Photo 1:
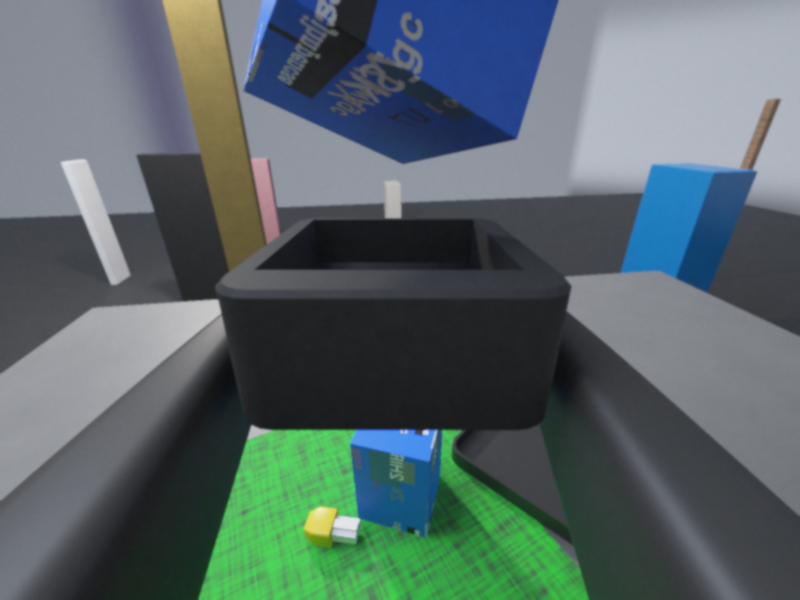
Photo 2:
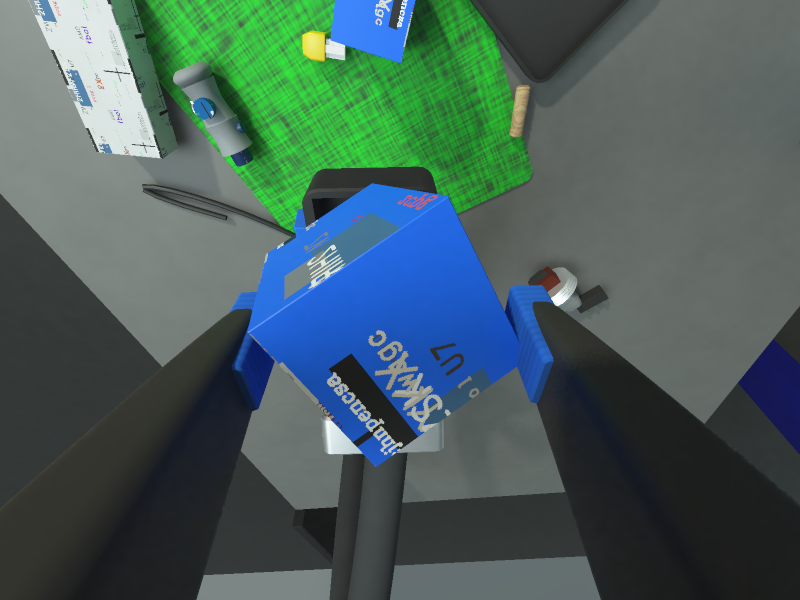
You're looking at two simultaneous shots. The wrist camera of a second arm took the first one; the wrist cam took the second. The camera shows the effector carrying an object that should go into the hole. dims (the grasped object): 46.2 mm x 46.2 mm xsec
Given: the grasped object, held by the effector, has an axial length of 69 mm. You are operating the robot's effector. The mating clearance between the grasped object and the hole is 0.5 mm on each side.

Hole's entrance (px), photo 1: [391, 238]
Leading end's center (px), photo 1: [366, 113]
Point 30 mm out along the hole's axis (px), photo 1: [390, 90]
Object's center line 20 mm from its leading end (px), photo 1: [390, 17]
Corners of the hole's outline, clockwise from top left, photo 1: [253, 270], [313, 219], [473, 219], [524, 270]
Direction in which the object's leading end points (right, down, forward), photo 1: [-0.27, 0.96, 0.11]
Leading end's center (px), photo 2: [354, 268]
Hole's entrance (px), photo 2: [371, 246]
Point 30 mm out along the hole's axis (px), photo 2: [368, 284]
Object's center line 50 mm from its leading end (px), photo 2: [386, 315]
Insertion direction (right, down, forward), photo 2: [-0.02, -0.63, 0.78]
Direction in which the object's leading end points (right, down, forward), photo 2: [-0.29, -0.34, 0.90]
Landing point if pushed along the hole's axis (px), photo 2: [358, 236]
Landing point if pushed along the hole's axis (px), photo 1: [370, 233]
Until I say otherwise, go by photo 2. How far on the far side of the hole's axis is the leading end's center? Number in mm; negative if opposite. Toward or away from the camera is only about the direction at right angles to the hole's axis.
-4.3
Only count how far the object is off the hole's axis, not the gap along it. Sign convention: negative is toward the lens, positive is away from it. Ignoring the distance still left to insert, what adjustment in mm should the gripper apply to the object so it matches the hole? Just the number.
4.3
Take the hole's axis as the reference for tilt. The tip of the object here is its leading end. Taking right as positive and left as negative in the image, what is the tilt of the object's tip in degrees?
-12°
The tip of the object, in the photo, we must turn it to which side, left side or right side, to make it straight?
right
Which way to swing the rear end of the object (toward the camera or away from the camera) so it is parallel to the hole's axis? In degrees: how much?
Away, 20°
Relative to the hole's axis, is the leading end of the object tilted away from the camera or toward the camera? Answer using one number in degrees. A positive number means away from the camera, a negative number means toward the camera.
20
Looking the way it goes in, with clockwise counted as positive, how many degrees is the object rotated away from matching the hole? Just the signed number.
-27
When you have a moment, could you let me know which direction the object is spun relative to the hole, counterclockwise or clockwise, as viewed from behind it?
Counterclockwise
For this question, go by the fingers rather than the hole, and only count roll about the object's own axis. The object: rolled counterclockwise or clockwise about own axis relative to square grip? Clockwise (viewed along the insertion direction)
Counterclockwise
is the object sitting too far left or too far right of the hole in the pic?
too far left
